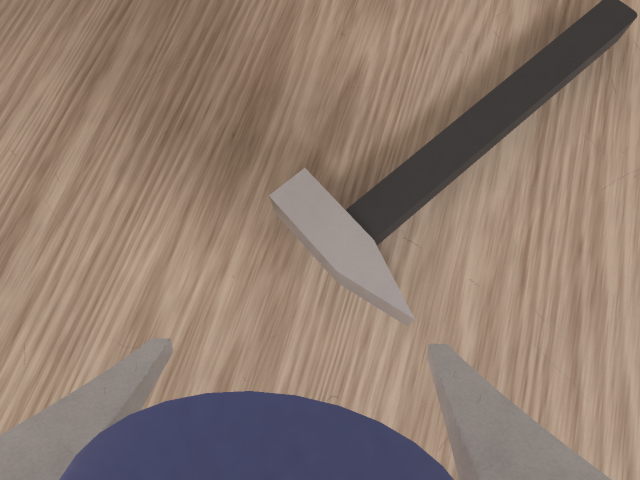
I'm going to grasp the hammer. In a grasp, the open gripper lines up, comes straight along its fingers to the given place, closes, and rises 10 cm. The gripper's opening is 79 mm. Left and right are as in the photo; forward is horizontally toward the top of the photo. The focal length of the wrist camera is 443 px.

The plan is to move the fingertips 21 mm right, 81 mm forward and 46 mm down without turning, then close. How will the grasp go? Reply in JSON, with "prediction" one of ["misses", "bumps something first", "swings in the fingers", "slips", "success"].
{"prediction": "misses"}

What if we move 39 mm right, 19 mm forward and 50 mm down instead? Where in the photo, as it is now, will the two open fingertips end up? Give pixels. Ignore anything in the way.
(309, 310) and (495, 313)

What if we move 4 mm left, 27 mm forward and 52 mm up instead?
(84, 196) and (444, 198)

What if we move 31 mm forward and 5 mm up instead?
(177, 246) and (422, 248)

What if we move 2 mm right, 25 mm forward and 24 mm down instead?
(207, 282) and (416, 285)

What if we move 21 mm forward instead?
(179, 278) and (422, 281)

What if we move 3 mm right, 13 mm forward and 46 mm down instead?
(221, 322) and (411, 325)

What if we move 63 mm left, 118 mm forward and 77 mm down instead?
(132, 146) and (271, 146)

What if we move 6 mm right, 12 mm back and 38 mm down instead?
(219, 385) and (426, 390)
